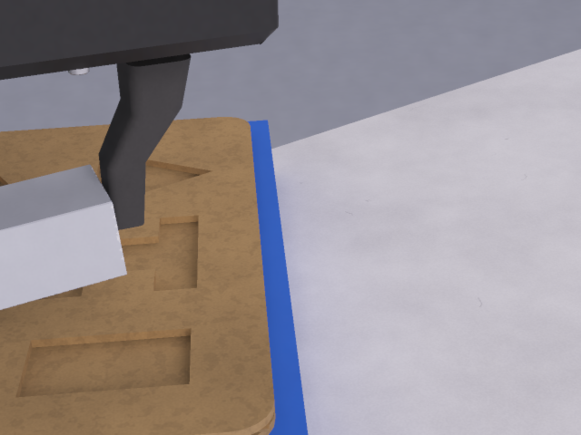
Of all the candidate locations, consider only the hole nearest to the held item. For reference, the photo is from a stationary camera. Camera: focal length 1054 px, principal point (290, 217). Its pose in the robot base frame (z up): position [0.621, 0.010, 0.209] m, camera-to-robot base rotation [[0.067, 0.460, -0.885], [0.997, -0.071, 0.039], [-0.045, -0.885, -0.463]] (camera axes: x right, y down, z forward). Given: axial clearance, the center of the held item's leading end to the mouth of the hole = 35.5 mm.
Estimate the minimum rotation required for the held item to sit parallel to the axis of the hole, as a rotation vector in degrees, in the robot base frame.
[-3, 0, 0]
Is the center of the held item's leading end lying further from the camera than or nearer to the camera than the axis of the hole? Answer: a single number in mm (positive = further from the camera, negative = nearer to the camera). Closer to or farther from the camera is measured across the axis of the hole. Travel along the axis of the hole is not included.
-5.8
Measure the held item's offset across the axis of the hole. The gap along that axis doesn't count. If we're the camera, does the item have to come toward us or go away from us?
away from us
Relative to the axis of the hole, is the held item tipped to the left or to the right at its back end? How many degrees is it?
3° left
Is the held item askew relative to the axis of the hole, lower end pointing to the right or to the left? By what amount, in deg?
3° right
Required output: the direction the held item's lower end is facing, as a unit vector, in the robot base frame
[0.00, 0.06, -1.00]
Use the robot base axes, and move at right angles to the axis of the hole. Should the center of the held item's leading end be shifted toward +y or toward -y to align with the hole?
+y
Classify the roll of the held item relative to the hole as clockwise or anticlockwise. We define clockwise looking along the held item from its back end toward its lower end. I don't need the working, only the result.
Anticlockwise
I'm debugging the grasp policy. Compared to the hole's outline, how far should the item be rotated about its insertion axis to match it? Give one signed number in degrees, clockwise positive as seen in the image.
18°
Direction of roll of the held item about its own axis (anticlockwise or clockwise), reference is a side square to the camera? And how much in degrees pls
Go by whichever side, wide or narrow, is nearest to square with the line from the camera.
3° anticlockwise
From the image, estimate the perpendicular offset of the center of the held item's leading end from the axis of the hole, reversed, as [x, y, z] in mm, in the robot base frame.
[-9.0, 15.2, 0.0]
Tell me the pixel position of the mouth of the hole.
(107, 361)
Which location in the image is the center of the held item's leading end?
(30, 276)
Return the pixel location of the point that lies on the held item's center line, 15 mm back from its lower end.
(18, 227)
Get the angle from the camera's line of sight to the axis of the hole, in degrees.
56
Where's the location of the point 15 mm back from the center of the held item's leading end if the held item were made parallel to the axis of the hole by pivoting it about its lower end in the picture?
(21, 227)
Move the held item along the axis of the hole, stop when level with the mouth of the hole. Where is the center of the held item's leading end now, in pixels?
(50, 383)
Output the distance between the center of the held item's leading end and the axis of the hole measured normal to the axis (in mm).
17.7
